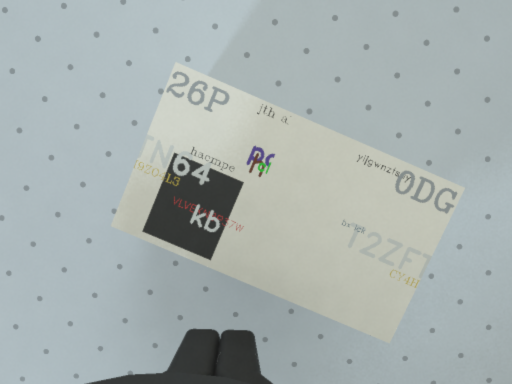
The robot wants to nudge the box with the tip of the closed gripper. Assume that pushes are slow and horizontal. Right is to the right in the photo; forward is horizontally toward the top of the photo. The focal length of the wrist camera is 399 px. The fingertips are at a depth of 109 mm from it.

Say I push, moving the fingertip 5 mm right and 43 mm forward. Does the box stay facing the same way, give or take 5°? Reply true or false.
false
